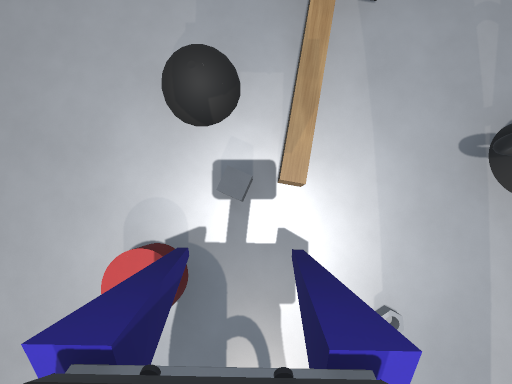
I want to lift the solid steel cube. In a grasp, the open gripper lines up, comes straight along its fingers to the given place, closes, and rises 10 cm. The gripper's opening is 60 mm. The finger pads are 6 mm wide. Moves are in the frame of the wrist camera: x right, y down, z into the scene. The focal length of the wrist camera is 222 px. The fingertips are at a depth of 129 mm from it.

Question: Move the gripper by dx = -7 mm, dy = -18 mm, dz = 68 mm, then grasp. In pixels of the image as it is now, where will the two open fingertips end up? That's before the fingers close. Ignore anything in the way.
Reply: [204, 210] and [271, 211]

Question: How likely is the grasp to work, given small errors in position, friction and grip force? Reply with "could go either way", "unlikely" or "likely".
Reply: unlikely
